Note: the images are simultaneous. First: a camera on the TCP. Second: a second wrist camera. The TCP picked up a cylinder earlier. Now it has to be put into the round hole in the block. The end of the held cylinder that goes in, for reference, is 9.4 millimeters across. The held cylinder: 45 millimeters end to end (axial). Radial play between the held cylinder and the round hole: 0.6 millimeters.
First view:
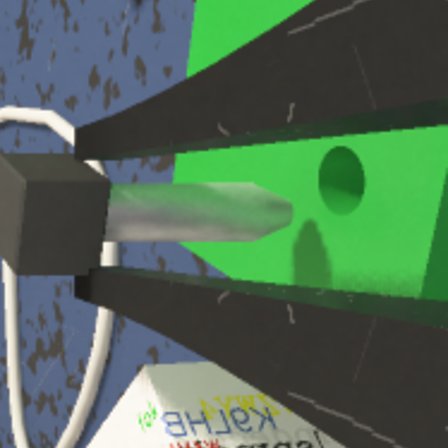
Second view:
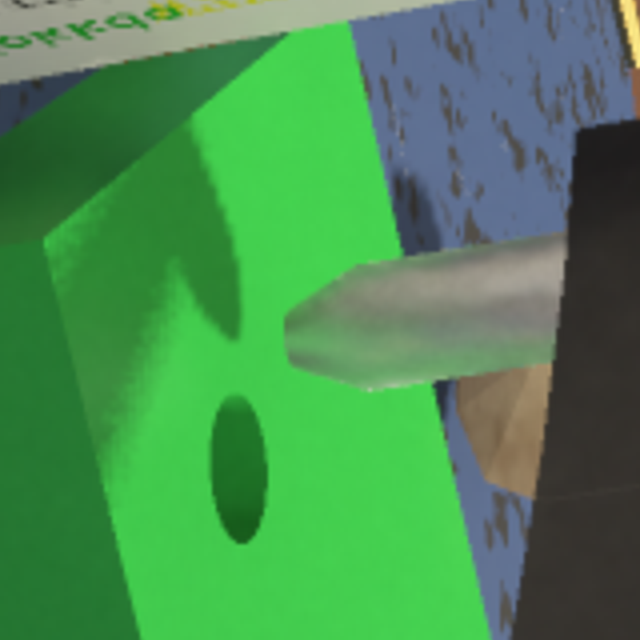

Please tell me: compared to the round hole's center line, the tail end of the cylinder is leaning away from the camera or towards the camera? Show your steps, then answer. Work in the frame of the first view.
Tip at (285, 212)
30 mm back along its center line: (97, 212)
If it were straight, that would be at (102, 221)
The difference has a component of 5.5 px away from the camera
At about 2.83 px/mm, that's 5.5 / 2.83 = 1.9 mm
Its tail end leans asin(1.9 / 30) = 4° that way, so its tip points towards the camera
So: Away

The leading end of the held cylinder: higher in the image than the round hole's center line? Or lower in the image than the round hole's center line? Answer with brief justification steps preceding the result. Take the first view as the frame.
Tip at (285, 212), round hole at (340, 180)
Gap along the axis ≈ 3.9 mm
Pushed straight in, it lands at (309, 211)
Its miss has a component of 29.3 px down in the image
Scale that way ≈ 6.42 px/mm
Offset = 29.3 / 6.42 = 4.6 mm
So: Lower

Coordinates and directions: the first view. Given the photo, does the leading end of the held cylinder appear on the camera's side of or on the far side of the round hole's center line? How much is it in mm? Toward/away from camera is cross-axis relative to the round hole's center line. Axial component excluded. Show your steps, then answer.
The first view: tip at (285, 212), round hole at (340, 180)
The second view: tip at (292, 338), round hole at (239, 467)
Let g be the gap along the axis, d the offset away from the first view's camera, and s the offset downward in the first view
s ≈ 4.6 mm
In the first view it looks 7.7 mm out along the axis: 0.82 g + 0.57 d - 0.01 s = 7.7
In the second view it looks -8.7 mm across the axis (down is positive): -0.69 d - 0.72 s = -8.7
Solving: g = 4.0 mm, d = 7.8 mm
So: 7.8 mm to the far side
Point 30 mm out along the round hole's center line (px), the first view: (149, 189)
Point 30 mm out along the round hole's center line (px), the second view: (628, 411)
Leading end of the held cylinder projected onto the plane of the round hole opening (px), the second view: (244, 346)
